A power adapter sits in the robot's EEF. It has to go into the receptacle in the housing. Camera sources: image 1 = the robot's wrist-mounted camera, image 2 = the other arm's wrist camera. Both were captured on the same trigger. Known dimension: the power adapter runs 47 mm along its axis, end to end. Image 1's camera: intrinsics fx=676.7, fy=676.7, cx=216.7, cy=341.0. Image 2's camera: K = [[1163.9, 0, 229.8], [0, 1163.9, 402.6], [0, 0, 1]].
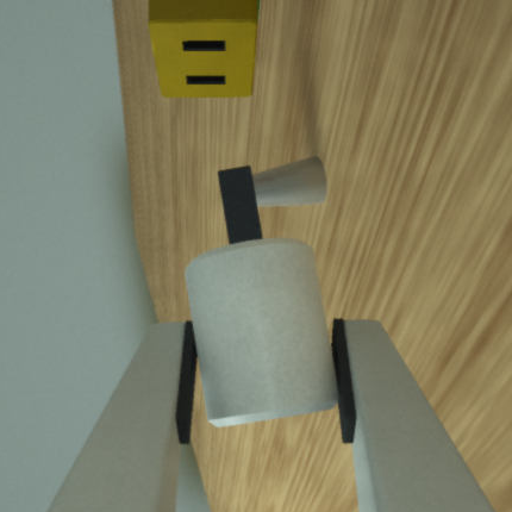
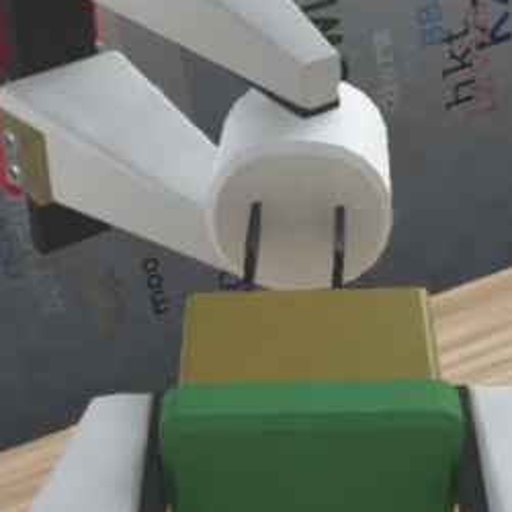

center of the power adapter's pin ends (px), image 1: (235, 180)
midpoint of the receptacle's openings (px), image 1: (205, 63)
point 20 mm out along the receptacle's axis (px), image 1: (205, 156)
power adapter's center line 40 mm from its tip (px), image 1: (268, 380)
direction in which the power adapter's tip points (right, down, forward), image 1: [-0.16, -0.98, 0.10]
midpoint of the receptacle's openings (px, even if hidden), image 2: (308, 354)
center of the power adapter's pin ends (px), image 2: (293, 269)
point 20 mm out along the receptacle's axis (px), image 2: (306, 258)
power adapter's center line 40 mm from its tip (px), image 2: (303, 160)
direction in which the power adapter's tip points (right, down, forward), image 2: [-0.08, 0.56, -0.82]
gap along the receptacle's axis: 25.8 mm
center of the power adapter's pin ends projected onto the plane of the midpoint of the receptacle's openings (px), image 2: (294, 391)
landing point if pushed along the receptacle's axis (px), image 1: (234, 58)
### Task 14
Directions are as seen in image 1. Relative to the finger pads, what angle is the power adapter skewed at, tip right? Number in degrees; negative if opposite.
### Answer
-9
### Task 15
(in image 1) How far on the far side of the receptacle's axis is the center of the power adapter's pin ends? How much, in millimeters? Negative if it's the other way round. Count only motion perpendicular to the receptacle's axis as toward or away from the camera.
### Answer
-1.9
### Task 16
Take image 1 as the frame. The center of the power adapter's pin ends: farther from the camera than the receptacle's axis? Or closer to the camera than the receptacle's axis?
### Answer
closer
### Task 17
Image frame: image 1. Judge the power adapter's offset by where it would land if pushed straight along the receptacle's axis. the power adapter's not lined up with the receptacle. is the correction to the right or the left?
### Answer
to the left
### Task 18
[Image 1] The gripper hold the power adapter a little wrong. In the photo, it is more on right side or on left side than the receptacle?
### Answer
Right side
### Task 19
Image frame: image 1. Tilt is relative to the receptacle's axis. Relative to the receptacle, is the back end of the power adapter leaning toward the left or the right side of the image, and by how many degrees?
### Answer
Toward the right side, 9 degrees
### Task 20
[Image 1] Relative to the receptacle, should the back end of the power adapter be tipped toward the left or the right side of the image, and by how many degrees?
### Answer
Toward the left side, 9 degrees
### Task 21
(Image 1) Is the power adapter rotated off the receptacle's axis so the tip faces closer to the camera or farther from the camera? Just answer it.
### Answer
closer
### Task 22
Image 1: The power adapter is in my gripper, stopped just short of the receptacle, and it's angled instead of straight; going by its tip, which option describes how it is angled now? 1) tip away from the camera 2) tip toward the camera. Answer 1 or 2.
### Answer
2
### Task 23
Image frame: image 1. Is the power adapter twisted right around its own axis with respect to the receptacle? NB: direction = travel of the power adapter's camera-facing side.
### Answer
no
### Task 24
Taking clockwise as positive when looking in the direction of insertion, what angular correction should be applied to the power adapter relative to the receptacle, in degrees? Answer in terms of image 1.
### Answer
3°
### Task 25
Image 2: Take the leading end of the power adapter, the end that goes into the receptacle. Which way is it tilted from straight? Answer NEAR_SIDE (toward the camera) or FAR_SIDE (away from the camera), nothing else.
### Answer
NEAR_SIDE
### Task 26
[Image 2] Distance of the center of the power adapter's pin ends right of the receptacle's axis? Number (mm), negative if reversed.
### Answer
-1.8
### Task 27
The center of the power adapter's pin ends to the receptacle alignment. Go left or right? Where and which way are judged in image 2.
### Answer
right
